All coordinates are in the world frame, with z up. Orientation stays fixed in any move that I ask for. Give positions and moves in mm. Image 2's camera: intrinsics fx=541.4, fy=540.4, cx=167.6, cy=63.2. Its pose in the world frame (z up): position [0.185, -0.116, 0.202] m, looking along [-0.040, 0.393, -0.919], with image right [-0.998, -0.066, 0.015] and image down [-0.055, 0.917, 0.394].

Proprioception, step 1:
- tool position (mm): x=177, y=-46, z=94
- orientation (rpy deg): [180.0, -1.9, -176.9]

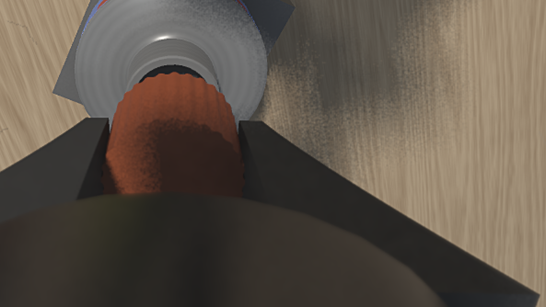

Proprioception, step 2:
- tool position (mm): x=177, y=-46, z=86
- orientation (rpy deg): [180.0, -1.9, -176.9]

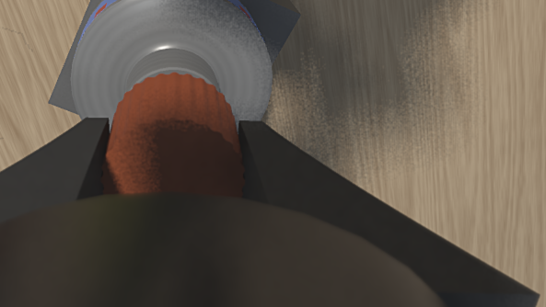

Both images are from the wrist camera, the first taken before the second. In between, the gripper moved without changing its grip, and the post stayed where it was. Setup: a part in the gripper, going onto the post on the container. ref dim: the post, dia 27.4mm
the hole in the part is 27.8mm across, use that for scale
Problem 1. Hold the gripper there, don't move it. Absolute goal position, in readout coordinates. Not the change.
x=177, y=-46, z=86
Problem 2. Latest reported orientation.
[180.0, -1.9, -176.9]
